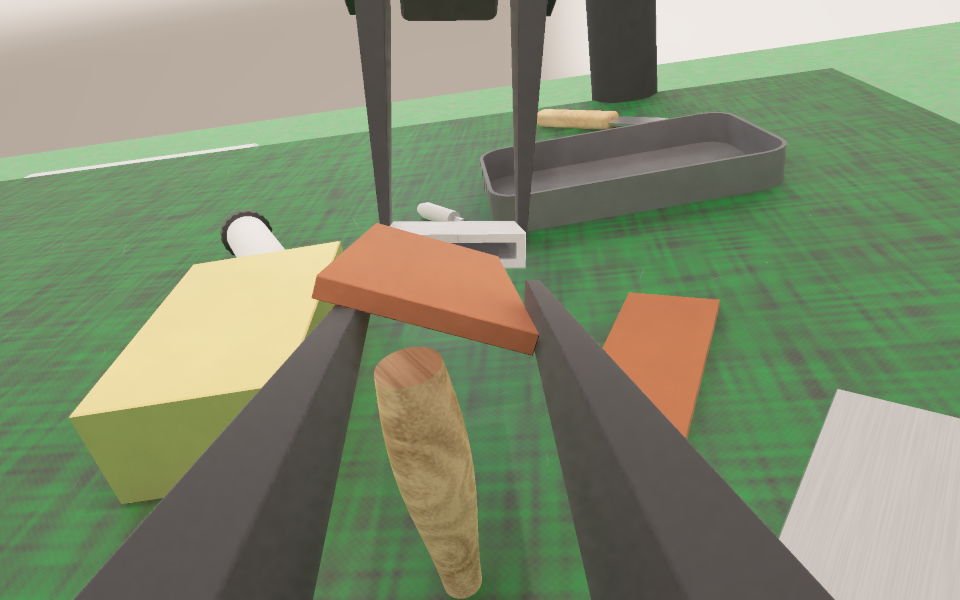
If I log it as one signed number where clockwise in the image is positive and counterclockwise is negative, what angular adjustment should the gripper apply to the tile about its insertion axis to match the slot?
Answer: -16°

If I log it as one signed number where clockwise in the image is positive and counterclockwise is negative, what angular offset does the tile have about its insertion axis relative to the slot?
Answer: 16°

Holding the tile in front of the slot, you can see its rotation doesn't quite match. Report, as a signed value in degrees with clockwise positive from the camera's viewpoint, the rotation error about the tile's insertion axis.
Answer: +16 degrees

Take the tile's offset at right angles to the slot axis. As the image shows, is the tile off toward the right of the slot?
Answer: No

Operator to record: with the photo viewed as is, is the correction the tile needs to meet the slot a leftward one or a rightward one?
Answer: Rightward

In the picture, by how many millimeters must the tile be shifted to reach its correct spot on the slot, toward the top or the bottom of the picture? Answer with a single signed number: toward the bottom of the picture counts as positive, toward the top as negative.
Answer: +3.5 mm

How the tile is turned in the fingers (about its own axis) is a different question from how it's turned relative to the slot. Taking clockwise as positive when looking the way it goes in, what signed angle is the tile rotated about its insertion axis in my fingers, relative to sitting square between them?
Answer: 16°

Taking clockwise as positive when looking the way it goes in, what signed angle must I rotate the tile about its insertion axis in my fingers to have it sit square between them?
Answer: -16°
